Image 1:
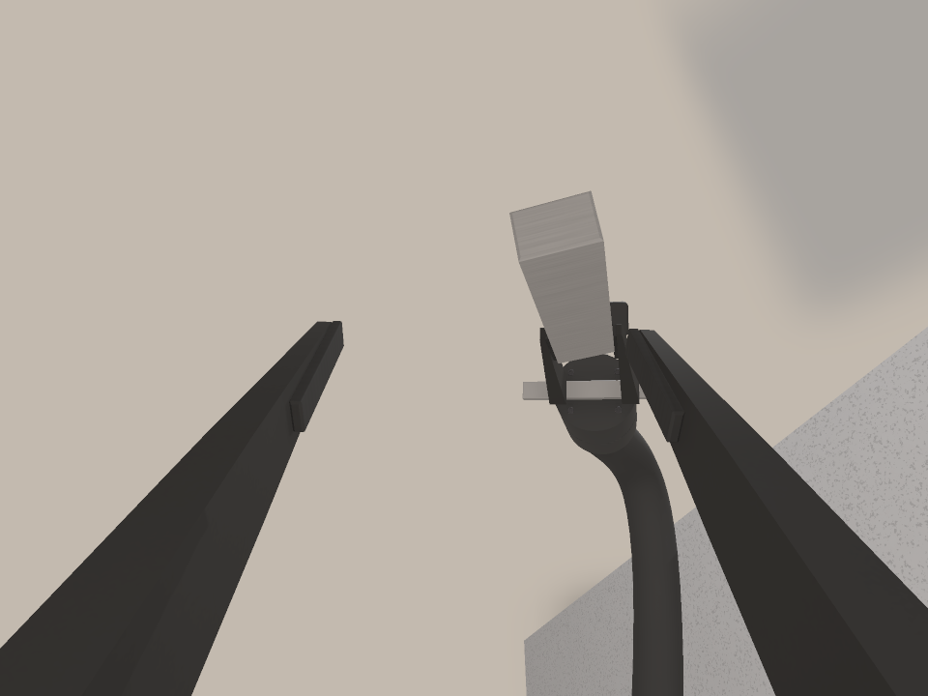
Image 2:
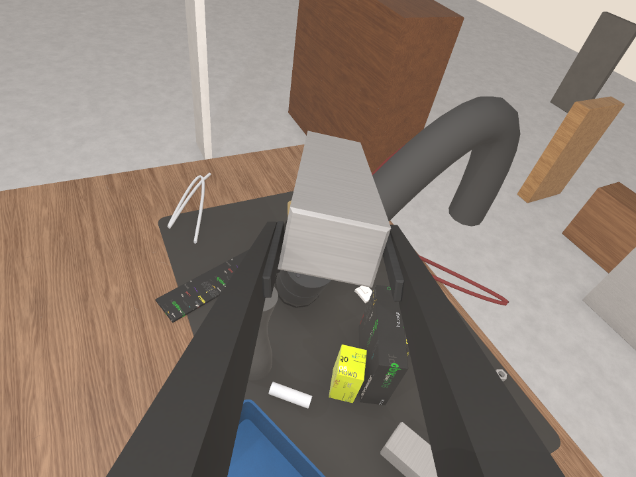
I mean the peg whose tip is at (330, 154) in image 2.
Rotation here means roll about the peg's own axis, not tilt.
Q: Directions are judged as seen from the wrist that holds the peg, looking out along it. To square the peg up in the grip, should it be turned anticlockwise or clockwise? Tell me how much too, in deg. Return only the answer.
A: 11 degrees anticlockwise

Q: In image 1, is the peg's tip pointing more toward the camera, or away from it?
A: Toward

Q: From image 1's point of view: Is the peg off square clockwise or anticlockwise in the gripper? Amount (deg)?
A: 11 degrees anticlockwise

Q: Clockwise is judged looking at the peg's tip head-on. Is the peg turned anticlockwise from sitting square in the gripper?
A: Yes

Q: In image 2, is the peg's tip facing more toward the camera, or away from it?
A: Away
